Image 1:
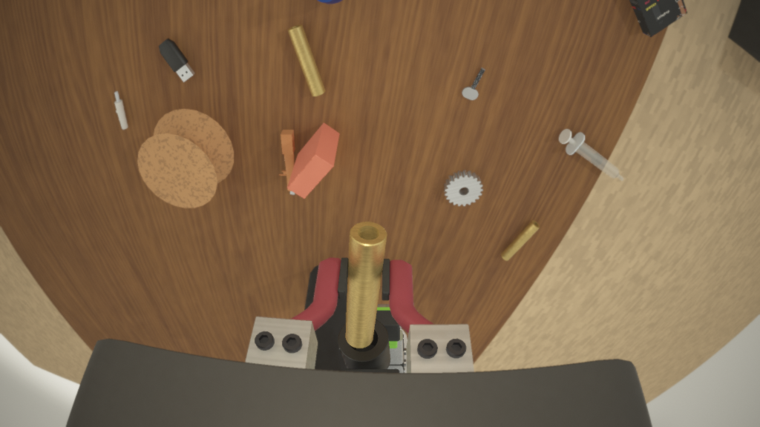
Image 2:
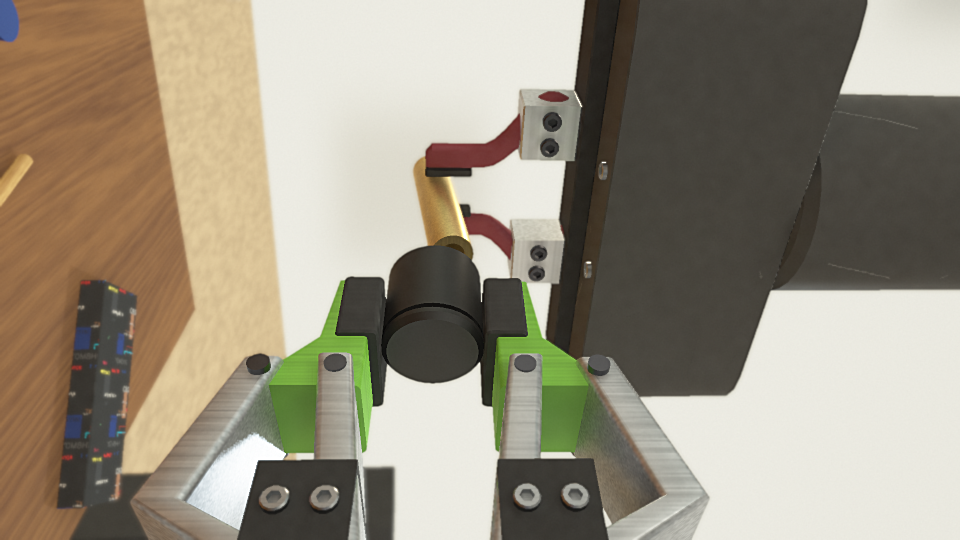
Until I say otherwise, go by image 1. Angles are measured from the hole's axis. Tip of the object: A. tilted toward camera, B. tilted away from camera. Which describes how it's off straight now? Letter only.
A
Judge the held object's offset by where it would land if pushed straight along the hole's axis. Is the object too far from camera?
No
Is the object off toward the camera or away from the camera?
toward the camera
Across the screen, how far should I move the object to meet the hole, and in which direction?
1.4 mm to the right
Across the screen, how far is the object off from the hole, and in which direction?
1.4 mm to the left
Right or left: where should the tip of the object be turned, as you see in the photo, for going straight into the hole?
right
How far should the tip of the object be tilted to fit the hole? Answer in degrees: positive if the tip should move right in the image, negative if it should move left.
+10°
